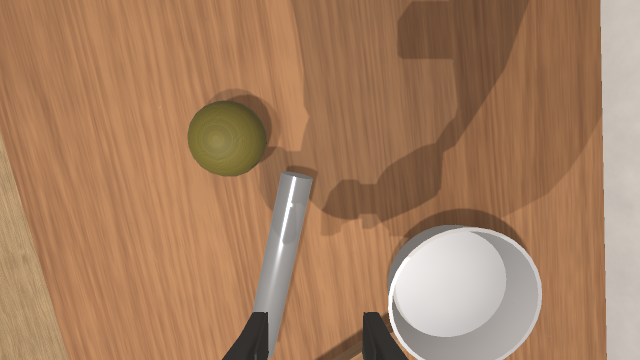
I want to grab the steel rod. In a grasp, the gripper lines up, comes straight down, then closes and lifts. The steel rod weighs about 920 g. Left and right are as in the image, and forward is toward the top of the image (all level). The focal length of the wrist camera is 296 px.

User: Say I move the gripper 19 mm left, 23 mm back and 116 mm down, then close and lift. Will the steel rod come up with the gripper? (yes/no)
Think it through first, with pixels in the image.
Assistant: Open fingertips: (268, 274) and (322, 274)
Their height above the table: 21 mm
Way in: a finger hits the steel rod at (267, 290).
Answer: no

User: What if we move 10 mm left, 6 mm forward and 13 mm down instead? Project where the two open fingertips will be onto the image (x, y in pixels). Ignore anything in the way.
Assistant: (254, 308) and (342, 308)
